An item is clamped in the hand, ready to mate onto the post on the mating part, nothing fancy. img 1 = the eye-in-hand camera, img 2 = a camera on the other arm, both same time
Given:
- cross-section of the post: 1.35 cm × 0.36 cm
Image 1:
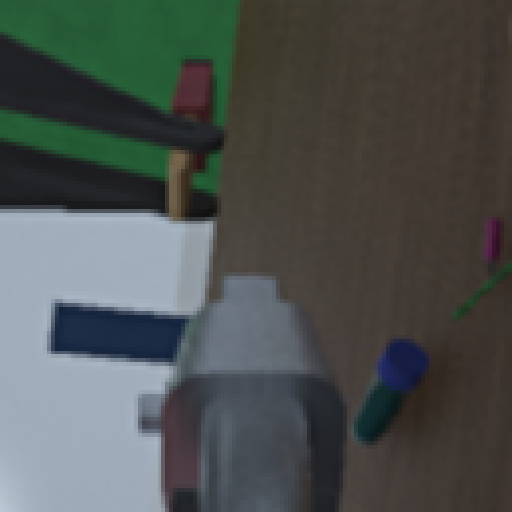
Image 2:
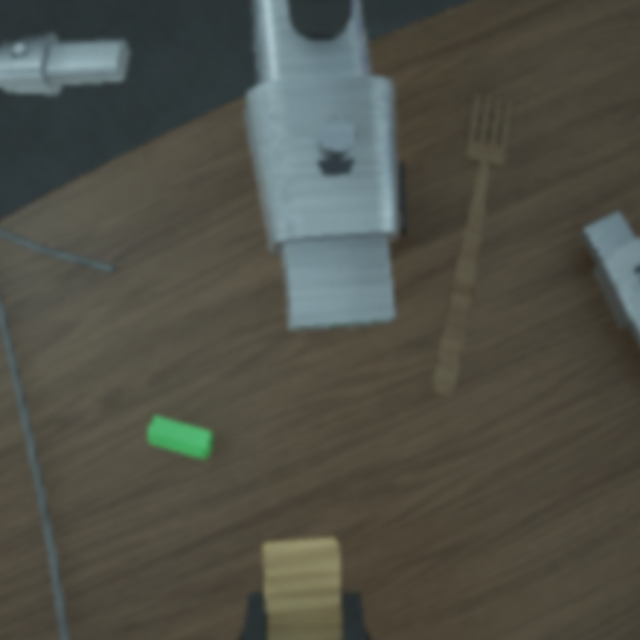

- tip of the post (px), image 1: [177, 195]
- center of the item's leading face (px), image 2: [341, 326]

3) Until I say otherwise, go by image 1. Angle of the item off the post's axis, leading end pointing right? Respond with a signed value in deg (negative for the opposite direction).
-1
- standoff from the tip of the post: 38.9 mm
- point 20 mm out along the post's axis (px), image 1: [169, 230]
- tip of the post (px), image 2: [300, 540]
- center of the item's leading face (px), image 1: [249, 324]

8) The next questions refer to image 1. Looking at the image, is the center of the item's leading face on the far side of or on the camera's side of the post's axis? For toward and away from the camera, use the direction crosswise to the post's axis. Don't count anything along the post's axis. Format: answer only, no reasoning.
far side

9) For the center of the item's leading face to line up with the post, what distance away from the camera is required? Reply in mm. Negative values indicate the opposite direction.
-10.0

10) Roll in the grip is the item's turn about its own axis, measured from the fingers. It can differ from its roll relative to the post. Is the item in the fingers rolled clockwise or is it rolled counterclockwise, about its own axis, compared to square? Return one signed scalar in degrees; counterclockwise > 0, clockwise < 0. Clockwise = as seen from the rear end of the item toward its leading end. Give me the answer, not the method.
0
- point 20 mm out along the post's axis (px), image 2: [296, 430]
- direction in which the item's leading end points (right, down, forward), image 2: [0.08, 1.00, -0.01]

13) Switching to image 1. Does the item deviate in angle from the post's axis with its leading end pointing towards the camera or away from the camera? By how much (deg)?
2° away
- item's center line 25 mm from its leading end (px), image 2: [329, 204]
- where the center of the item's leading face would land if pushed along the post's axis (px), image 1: [251, 244]
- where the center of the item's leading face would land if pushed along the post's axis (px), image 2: [349, 518]
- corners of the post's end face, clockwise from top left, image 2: [267, 541], [332, 537], [333, 539], [268, 543]
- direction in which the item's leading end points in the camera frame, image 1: [0.07, -0.33, 0.94]

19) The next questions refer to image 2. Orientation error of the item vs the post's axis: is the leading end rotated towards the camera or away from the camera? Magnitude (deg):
1° towards

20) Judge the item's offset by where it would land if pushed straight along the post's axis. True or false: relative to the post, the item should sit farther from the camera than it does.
False

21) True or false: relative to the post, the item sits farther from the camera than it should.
True
